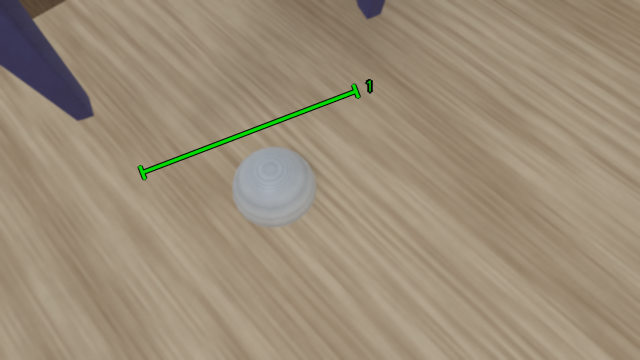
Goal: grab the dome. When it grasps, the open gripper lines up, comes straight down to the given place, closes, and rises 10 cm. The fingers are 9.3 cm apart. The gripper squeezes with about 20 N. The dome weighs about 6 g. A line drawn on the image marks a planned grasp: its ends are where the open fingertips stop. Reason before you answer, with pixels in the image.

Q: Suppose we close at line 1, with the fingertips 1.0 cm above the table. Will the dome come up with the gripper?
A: Open fingertips: (142, 172) and (355, 91)
Way in: clear.
Between the pads: nothing. They close 0.5 cm to the side of it.
Answer: No.
